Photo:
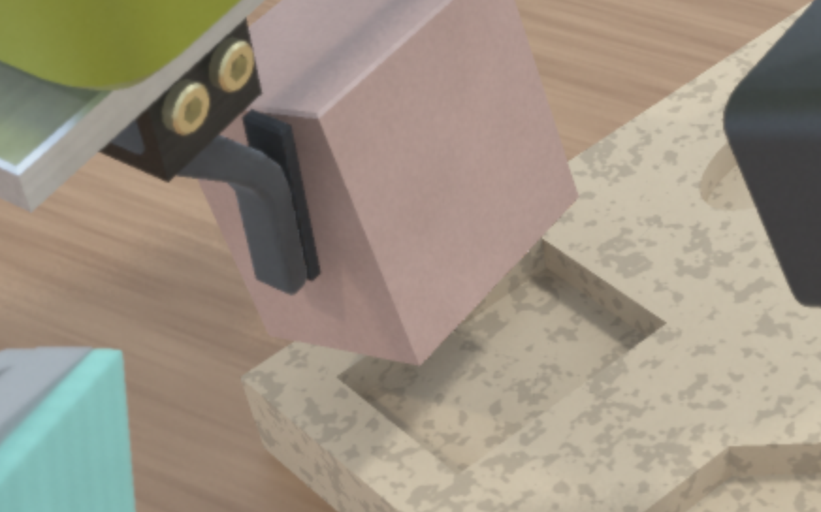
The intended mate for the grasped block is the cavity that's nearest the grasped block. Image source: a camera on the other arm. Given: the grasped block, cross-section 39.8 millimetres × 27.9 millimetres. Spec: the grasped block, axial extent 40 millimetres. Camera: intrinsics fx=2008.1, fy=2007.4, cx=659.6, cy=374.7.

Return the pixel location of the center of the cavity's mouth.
(501, 349)
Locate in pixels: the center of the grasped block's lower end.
(427, 268)
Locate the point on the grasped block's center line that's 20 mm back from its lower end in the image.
(381, 151)
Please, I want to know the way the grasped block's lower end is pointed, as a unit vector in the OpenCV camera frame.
[0.25, 0.77, 0.59]
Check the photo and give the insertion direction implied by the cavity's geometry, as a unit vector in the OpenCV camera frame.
[0.09, 0.70, 0.71]
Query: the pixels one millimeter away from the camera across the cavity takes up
4.7
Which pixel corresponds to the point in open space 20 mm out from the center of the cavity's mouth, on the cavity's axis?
(481, 249)
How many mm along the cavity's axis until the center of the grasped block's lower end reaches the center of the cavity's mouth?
15.4 mm
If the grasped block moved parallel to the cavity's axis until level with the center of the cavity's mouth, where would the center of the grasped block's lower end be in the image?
(445, 343)
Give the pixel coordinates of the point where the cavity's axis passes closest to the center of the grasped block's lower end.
(486, 273)
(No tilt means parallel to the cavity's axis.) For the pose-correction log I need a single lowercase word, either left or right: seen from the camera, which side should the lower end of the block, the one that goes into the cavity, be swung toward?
left
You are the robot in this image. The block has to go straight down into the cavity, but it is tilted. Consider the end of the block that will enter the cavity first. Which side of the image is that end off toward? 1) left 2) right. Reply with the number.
2
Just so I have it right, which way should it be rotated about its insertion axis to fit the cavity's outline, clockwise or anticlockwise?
Clockwise
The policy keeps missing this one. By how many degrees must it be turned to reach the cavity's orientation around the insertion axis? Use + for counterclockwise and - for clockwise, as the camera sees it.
-16.3°
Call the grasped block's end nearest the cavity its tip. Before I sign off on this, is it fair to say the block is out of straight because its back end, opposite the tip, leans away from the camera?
Yes
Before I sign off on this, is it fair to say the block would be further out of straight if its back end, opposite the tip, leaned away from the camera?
Yes
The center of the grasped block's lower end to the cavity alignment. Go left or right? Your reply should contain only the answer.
Right
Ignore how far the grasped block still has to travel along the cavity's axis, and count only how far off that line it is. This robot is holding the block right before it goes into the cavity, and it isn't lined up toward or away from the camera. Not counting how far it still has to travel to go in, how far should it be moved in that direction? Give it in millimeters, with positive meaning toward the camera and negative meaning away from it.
+3.8 mm
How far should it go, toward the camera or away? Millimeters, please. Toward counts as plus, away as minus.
+3.8 mm
